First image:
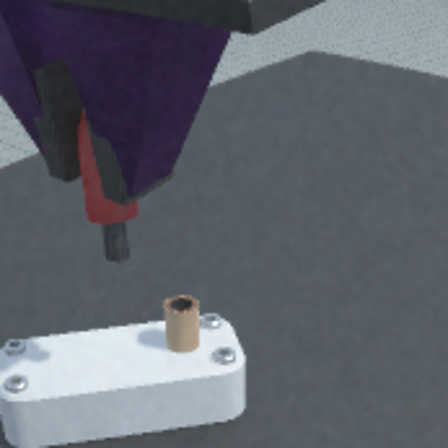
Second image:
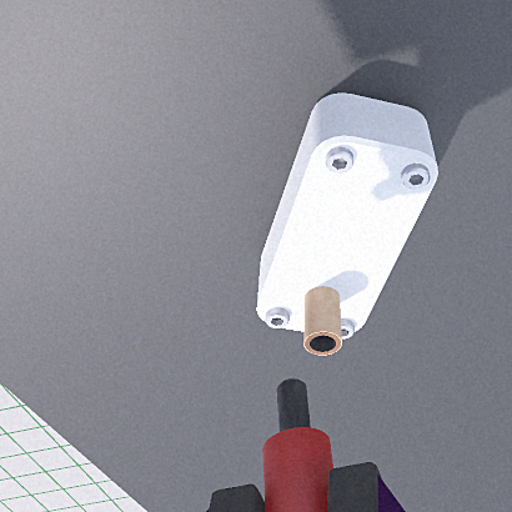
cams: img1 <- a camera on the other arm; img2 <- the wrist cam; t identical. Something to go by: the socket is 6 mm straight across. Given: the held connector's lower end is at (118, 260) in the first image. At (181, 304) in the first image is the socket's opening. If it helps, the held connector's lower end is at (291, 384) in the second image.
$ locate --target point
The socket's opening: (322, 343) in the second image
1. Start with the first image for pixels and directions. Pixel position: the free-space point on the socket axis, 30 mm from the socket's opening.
(176, 195)

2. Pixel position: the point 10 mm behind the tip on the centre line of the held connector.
(113, 219)

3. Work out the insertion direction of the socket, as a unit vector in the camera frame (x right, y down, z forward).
[0.04, 0.84, 0.54]

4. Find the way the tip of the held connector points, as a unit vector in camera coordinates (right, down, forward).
[0.08, 0.89, 0.45]

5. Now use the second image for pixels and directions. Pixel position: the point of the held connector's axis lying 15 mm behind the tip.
(298, 471)

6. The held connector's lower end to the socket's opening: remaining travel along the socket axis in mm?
20 mm

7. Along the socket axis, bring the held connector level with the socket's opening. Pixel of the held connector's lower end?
(293, 290)

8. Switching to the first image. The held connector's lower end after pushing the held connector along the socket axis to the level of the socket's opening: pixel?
(124, 335)

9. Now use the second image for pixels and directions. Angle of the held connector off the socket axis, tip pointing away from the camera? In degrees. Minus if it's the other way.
0

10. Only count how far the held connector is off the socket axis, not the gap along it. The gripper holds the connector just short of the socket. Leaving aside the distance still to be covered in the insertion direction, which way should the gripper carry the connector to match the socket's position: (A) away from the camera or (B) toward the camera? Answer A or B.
A

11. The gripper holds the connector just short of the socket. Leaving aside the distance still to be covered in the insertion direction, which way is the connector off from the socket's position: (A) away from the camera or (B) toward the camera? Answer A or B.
B

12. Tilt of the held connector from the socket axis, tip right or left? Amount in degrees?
left, 6°

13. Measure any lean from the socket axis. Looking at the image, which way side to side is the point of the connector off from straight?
Left

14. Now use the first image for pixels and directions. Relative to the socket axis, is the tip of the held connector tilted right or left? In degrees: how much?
right, 2°
